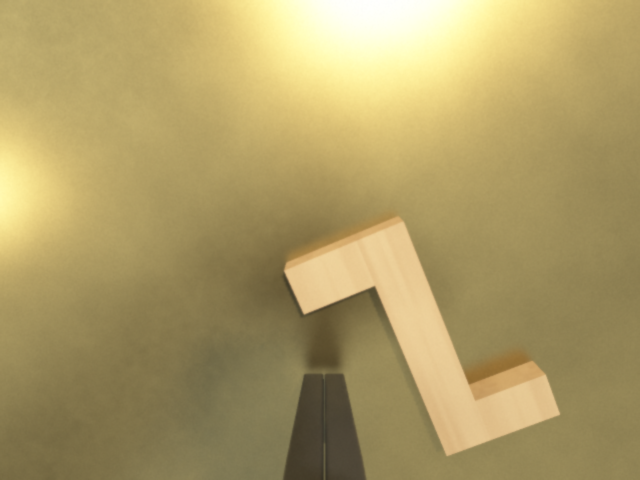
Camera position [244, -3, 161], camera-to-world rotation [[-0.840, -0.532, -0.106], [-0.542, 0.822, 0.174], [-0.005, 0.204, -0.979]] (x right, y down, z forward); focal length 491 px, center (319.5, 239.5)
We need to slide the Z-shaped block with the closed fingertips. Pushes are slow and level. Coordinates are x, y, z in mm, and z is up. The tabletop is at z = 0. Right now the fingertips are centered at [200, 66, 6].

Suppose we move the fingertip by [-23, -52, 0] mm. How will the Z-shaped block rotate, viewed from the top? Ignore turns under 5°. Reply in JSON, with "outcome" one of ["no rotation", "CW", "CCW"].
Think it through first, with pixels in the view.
The push goes from [324, 380] to [467, 294].
In the view, it goes mostly right.
The center of mass is at [423, 338].
The push's line passes above the center of mass.
Pushing right, above the center of mass, turns it clockwise.
Answer: {"outcome": "CW"}
